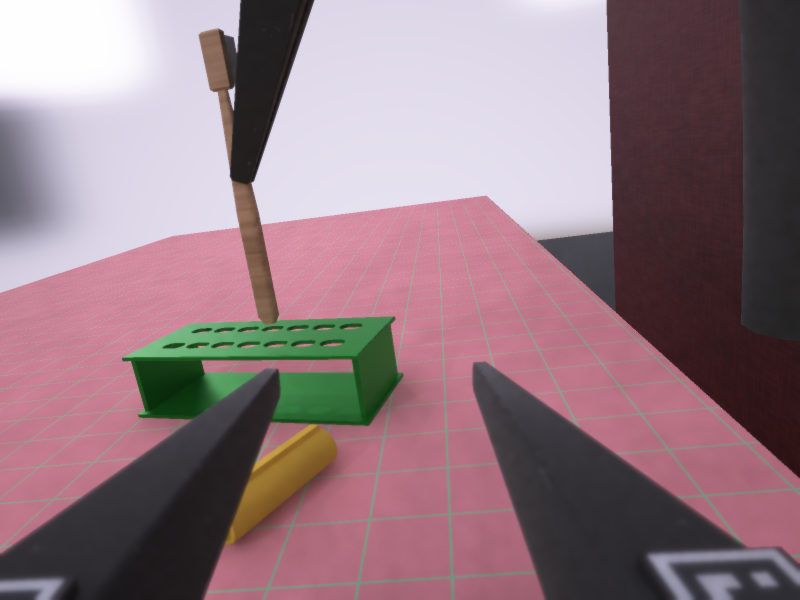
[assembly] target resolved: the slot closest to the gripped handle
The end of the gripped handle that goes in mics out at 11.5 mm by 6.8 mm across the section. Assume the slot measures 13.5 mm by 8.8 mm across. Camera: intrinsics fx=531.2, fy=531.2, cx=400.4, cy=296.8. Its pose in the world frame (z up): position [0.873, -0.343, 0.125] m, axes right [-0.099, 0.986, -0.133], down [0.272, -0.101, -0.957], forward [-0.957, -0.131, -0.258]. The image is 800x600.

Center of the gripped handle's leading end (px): (270, 322)
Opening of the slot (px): (275, 343)
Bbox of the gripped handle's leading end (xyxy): [263, 321, 276, 324]
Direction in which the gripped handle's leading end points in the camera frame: [0.13, 0.96, 0.26]
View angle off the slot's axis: 72°
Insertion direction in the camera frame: [0.13, 0.96, 0.26]
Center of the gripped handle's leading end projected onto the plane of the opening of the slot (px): (274, 343)
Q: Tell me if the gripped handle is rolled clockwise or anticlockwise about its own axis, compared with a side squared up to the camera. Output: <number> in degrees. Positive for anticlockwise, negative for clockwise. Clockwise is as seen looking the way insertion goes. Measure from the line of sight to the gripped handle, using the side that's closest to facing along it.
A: -34
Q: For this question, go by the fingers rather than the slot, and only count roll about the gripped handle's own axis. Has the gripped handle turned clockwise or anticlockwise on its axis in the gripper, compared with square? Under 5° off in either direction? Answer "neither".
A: Clockwise
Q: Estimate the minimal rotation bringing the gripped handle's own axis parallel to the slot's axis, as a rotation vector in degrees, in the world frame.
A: [0, 0, 0]
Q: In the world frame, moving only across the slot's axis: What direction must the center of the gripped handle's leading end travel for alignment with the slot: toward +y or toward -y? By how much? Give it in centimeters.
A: +y, 0.07 cm
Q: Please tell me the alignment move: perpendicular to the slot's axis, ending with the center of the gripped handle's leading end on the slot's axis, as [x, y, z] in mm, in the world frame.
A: [0.6, 0.7, 0.0]
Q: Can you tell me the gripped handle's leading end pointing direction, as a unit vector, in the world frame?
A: [0.00, 0.00, -1.00]
